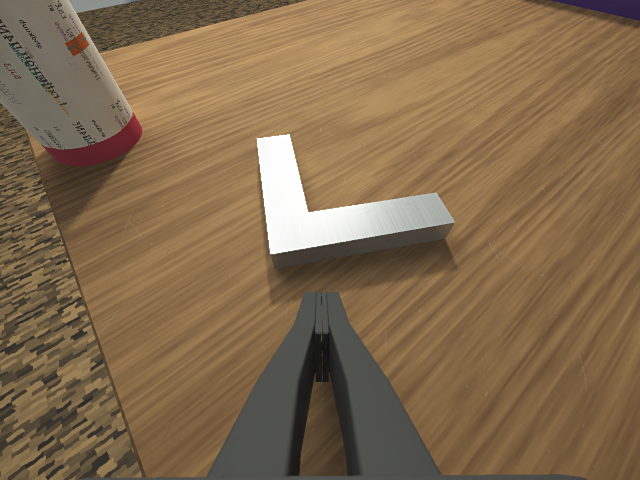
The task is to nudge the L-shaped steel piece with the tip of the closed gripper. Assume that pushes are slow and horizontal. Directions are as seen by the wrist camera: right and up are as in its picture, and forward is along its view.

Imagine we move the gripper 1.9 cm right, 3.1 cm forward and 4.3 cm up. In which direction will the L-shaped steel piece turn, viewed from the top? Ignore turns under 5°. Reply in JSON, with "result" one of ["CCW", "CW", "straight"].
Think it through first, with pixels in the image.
The push goes from (321, 311) to (353, 223).
In the image, it goes mostly up.
The center of mass is at (322, 206).
The push's line passes right of the center of mass.
Pushing up, right of the center of mass, turns it counterclockwise.
Answer: {"result": "CCW"}

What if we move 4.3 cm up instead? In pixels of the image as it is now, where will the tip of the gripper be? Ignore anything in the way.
(321, 220)

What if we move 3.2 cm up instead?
(321, 242)

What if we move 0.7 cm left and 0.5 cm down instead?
(307, 321)
